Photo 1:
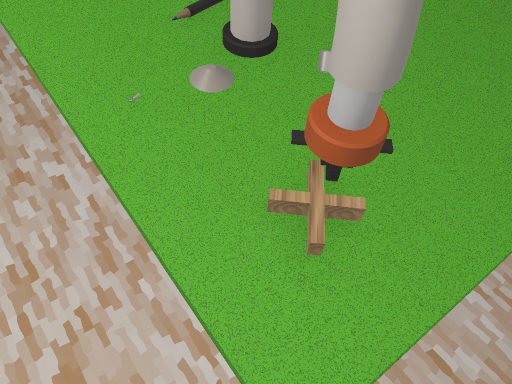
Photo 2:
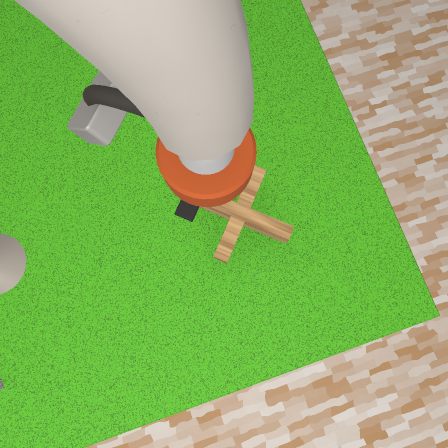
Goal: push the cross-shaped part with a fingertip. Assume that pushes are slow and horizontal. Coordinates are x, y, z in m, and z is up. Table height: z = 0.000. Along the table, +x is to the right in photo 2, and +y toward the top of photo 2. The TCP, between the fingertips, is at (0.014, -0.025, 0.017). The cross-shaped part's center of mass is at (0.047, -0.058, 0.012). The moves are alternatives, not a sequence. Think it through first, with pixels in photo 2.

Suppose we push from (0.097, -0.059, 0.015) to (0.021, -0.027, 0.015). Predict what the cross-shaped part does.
Center of mass: (240, 214)
Path: (287, 215) to (216, 185)
Looking along the push, its line passes 0.019 m right of the center of mass.
Pushing on the right turns it counterclockwise.
Answer: It slides, and turns counterclockwise by about 40° (seen from above).

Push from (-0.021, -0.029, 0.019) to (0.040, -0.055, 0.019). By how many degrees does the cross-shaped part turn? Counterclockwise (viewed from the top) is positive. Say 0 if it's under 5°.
Center of mass: (240, 214)
Path: (176, 186) to (234, 210)
The line of the push goes through the center of mass.
That leaves almost no lever to turn it.
Answer: 0
